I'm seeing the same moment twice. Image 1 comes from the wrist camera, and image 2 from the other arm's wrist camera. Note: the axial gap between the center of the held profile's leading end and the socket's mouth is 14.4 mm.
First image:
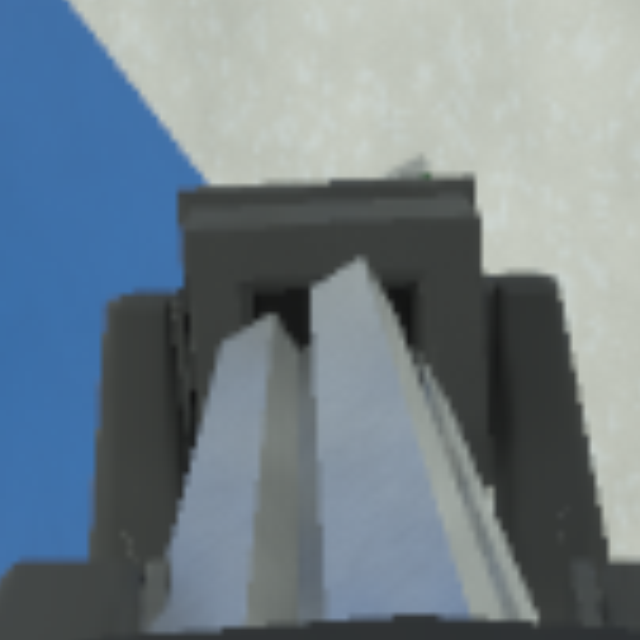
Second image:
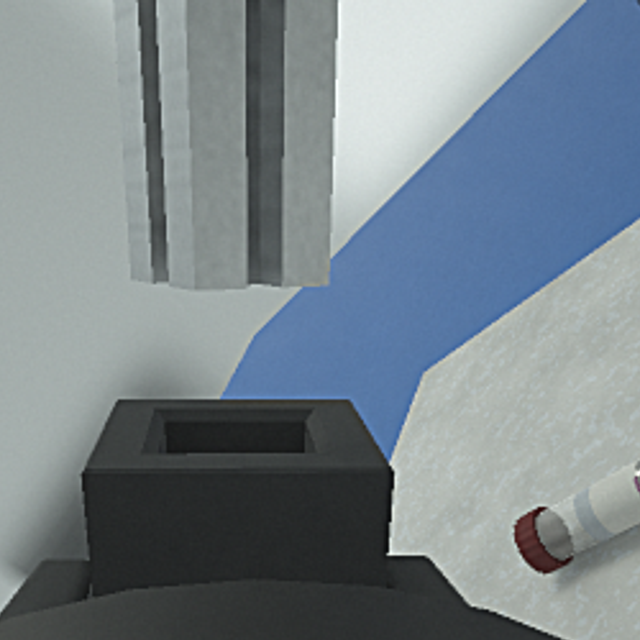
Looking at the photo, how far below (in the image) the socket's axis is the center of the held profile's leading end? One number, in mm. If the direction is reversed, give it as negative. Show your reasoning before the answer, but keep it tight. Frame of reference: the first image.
Tip at (334, 371), socket at (341, 373)
Gap along the axis ≈ 14.4 mm
Pushed straight in, it lands at (331, 346)
Its miss has a component of 27.0 px up in the image
Scale that way ≈ 10.17 px/mm
Offset = 27.0 / 10.17 = 2.7 mm
Answer: -2.7
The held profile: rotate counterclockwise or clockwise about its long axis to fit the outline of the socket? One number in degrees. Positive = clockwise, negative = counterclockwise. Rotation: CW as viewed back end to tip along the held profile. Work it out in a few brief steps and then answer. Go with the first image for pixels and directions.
Across its tip, its midline runs from (265, 413) to (404, 329)
Matched to the socket, that would run from (253, 376) to (416, 367)
So it's rolled about 28° counterclockwise
Answer: 28
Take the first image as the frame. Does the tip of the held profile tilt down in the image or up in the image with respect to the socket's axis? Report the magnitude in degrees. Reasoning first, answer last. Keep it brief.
Tip at (334, 371)
50 mm back along its center line: (347, 480)
If it were straight, that would be at (351, 496)
The difference has a component of 15.6 px up in the image
At about 14.28 px/mm, that's 15.6 / 14.28 = 1.1 mm
Its back end leans asin(1.1 / 50) = 1° that way, so its tip points down in the image
Answer: 1° down
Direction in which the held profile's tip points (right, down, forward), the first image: [-0.09, -0.29, 0.95]
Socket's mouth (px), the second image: (236, 428)
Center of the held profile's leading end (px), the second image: (227, 282)
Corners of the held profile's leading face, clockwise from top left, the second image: (130, 279), (254, 275), (329, 285), (194, 291)
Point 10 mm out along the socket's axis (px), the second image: (236, 331)
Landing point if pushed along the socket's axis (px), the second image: (229, 422)
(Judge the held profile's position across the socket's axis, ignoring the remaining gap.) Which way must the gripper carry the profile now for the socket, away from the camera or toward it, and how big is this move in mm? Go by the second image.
Toward the camera, 2.7 mm.
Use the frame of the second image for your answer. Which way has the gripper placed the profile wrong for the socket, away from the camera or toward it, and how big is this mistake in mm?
Away from the camera, 2.7 mm.
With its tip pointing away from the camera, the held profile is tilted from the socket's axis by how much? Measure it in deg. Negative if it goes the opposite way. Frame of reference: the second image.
-1
